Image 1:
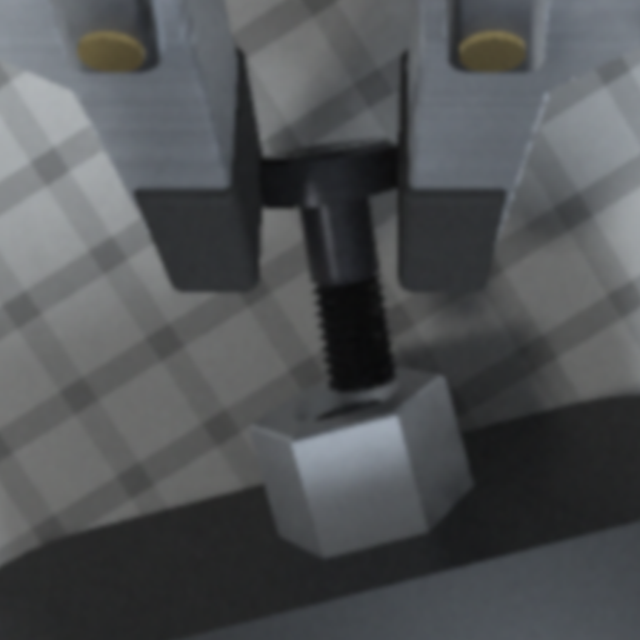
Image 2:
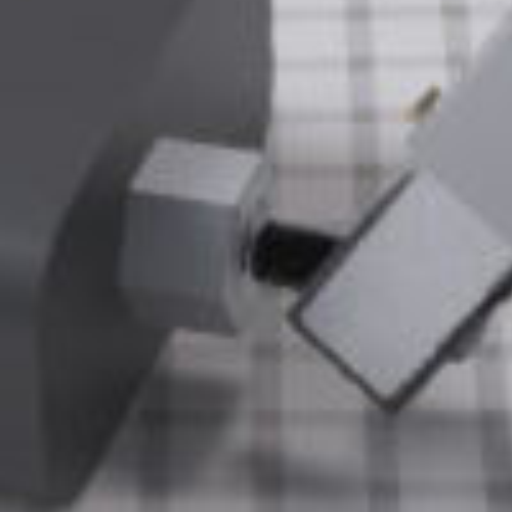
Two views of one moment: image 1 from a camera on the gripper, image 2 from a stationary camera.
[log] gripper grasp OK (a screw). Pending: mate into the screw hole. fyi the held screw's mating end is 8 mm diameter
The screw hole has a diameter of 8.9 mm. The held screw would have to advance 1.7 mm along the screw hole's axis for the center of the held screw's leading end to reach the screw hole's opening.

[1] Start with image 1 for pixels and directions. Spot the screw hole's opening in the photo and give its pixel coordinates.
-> (345, 399)

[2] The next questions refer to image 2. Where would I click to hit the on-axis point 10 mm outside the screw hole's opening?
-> (337, 261)

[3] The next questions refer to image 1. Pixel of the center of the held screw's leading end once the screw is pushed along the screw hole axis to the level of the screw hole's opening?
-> (366, 397)

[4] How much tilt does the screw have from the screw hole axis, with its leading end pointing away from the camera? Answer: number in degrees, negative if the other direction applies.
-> 1

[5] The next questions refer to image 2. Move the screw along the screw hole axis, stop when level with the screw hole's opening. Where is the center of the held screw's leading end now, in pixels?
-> (248, 248)

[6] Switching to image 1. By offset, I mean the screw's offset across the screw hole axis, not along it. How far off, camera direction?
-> 1.8 mm too close to the camera.

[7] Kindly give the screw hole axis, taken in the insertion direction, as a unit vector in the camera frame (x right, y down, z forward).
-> [0.26, 0.96, 0.11]

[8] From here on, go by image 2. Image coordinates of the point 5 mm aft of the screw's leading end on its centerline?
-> (302, 259)

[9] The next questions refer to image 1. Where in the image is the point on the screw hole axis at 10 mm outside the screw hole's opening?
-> (321, 313)

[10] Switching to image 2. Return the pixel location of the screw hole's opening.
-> (255, 247)

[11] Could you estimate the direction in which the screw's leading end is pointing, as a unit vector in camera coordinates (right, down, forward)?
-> [-0.83, -0.16, 0.53]

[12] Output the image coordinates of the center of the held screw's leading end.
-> (262, 250)

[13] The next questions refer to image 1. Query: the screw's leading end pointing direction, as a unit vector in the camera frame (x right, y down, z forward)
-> [0.15, 0.98, 0.12]

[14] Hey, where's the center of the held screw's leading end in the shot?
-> (362, 382)

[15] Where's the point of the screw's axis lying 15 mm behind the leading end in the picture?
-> (341, 249)

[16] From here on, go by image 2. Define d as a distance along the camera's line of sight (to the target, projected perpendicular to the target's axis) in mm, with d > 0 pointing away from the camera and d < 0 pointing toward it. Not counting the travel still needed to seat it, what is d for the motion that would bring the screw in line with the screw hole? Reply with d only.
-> 2.9

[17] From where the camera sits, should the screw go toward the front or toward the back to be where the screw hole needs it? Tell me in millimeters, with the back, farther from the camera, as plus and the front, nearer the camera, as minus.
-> +2.9 mm
